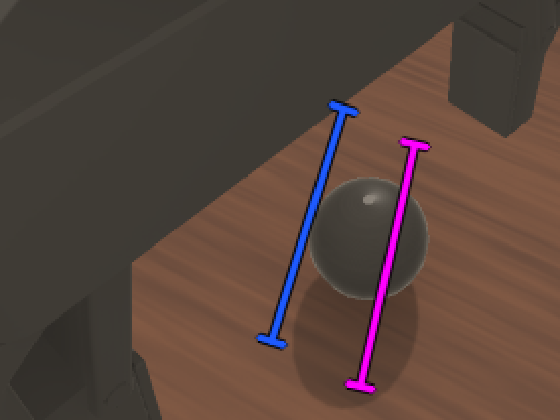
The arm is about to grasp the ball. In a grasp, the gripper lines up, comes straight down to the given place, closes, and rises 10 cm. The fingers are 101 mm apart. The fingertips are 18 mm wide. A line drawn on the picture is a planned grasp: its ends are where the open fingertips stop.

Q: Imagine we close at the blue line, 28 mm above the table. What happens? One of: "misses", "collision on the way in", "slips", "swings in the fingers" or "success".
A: slips
